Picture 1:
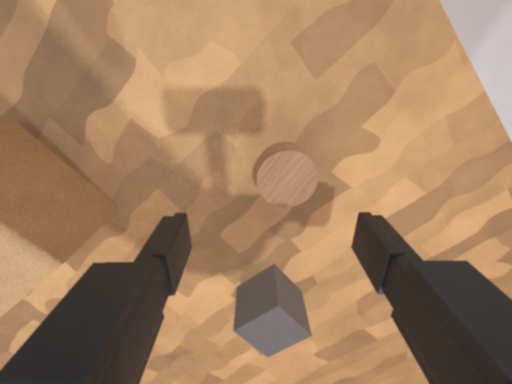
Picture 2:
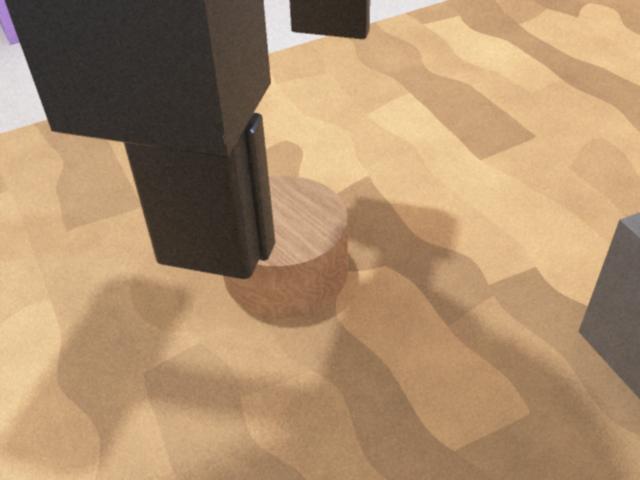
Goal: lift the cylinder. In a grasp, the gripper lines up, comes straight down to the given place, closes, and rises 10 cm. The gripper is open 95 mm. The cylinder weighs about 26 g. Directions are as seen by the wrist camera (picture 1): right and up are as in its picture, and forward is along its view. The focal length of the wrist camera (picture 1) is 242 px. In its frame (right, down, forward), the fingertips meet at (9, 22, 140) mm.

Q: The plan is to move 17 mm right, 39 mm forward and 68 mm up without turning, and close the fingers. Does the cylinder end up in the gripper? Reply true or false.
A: false

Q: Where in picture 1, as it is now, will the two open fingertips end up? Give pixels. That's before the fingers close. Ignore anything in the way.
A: (227, 131) and (356, 130)

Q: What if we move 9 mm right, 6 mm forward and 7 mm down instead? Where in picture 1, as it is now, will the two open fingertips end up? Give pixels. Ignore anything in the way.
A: (207, 242) and (365, 241)

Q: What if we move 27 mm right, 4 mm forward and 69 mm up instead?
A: (237, 114) and (397, 113)

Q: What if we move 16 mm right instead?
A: (217, 230) and (381, 229)

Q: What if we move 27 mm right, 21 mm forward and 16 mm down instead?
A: (238, 250) and (381, 249)
